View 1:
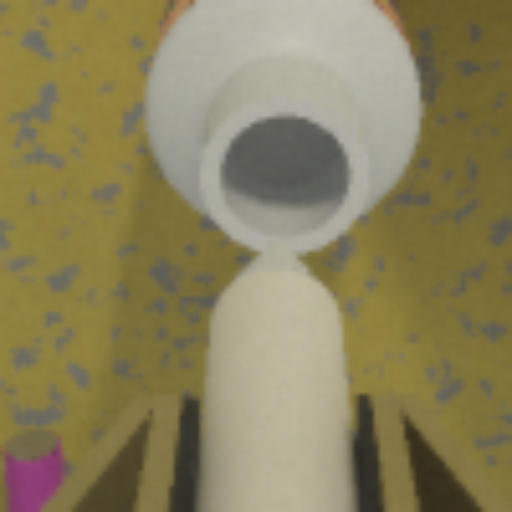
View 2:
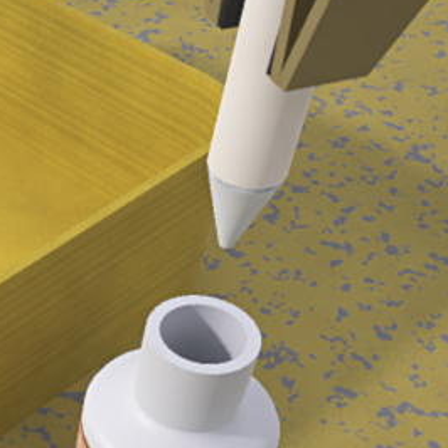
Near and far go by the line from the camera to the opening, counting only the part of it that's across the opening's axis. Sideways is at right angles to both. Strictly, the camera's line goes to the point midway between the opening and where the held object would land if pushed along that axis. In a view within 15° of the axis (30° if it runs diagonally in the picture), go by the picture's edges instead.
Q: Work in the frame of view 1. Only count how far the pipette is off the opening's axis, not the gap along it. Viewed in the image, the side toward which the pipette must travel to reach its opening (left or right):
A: Right
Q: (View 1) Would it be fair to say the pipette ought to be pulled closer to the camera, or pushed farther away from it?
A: pushed
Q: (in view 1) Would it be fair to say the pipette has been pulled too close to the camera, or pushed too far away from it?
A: pulled
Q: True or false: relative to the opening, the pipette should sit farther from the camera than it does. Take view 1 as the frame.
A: True
